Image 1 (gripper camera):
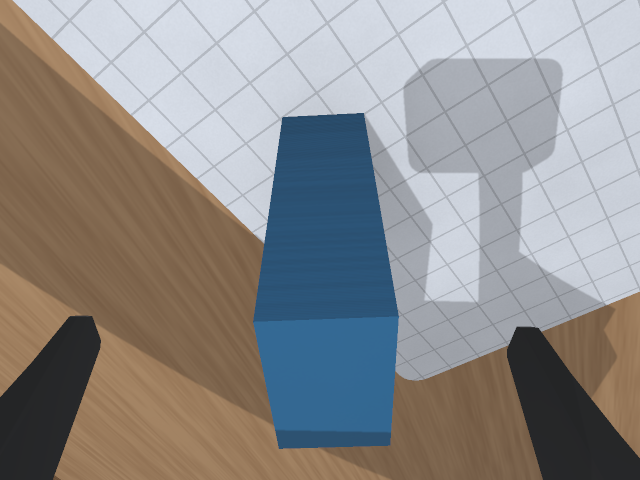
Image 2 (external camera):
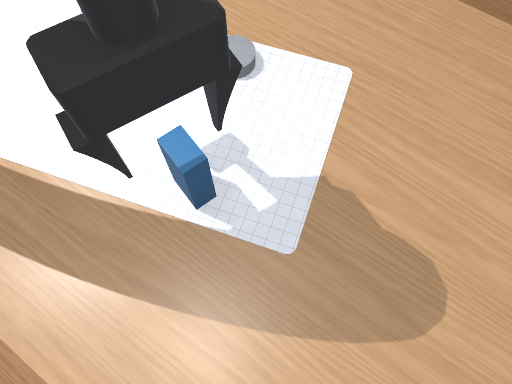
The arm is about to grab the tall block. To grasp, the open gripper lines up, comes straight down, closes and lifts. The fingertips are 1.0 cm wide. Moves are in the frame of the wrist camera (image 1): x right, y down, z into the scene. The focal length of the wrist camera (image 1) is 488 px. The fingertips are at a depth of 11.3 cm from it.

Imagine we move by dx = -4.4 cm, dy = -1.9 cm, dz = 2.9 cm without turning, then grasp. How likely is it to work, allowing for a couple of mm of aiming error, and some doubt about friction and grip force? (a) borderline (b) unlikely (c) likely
b

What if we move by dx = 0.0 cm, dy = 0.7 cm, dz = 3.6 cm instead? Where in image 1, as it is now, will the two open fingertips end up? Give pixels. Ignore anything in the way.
(150, 330) and (465, 338)

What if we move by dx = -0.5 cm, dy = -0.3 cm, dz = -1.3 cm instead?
(45, 323) and (513, 334)

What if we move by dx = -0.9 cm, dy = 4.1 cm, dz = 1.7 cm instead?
(91, 471) and (453, 478)

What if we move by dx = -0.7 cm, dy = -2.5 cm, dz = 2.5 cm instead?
(112, 221) and (452, 231)

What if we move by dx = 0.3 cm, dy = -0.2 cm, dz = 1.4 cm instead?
(132, 310) and (501, 319)

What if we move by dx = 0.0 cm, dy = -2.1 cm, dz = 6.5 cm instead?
(179, 238) and (441, 245)

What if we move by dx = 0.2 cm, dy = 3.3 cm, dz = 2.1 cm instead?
(140, 437) and (490, 444)
